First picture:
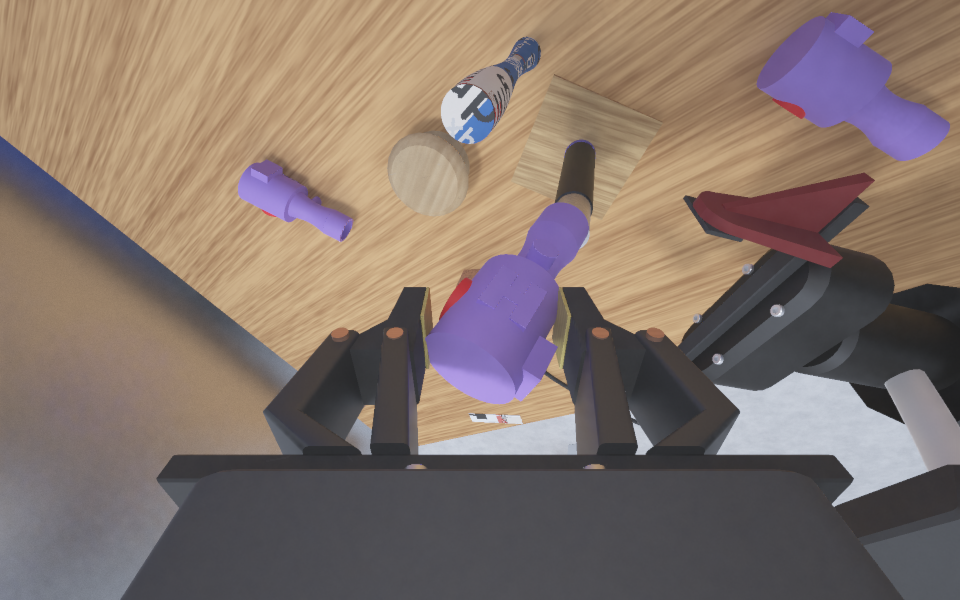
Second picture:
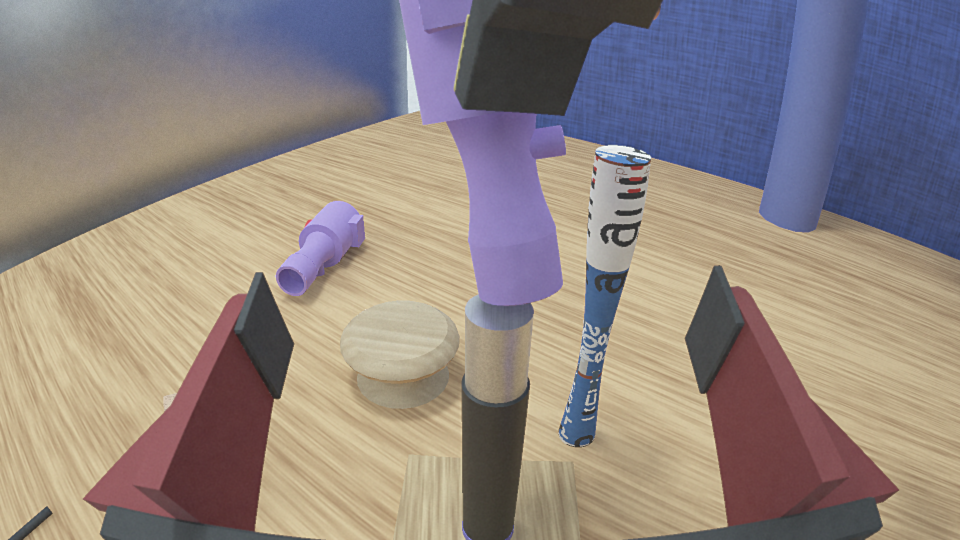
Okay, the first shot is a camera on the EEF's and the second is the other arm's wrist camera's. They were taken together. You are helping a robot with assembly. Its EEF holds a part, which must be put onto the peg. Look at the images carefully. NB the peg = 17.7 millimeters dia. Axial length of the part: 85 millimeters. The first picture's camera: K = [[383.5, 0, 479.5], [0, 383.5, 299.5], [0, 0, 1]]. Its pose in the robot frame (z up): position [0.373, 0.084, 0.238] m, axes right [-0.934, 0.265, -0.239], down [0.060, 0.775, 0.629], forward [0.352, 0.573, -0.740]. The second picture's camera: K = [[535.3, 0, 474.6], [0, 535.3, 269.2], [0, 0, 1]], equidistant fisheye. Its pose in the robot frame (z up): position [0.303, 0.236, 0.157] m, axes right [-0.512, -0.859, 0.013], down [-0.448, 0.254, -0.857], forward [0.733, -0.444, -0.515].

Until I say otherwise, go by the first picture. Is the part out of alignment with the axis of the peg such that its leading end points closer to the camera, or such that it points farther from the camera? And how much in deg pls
Closer, 7 degrees
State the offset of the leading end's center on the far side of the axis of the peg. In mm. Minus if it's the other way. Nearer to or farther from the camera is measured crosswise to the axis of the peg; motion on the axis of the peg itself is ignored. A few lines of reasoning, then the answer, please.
The first picture: leading end at [564, 224], peg at [569, 234]
The second picture: leading end at [520, 289], peg at [499, 309]
Let g be the gap along the axis, d the offset away from the first picture's camera, and s the offset to the right in the first picture
s ≈ -2.9 mm
In the first picture it looks -4.2 mm out along the axis: 0.5 g + 0.87 d + 0.01 s = -4.2
In the second picture it looks 5.6 mm out along the axis: 0.82 g - 0.2 d - 0.54 s = 5.6
Solving: g = 3.3 mm, d = -6.7 mm
Final answer: -6.7
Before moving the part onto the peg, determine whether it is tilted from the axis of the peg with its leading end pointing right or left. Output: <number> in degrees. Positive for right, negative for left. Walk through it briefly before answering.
Leading end at [564, 224]
50 mm back along its center line: [515, 297]
If it were straight, that would be at [553, 293]
The difference has a component of 37.8 px left
At about 2.81 px/mm, that's 37.8 / 2.81 = 13.5 mm
Its back end leans asin(13.5 / 50) = 16° that way, so its leading end points right
Final answer: 16
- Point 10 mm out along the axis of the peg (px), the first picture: [568, 246]
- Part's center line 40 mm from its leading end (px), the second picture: [495, 135]
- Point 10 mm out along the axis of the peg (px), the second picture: [501, 276]
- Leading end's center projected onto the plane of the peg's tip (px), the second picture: [520, 299]
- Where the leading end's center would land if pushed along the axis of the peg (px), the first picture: [564, 220]
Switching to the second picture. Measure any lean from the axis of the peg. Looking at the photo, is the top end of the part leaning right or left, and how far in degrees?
Left, 12°
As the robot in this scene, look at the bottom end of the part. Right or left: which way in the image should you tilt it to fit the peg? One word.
left
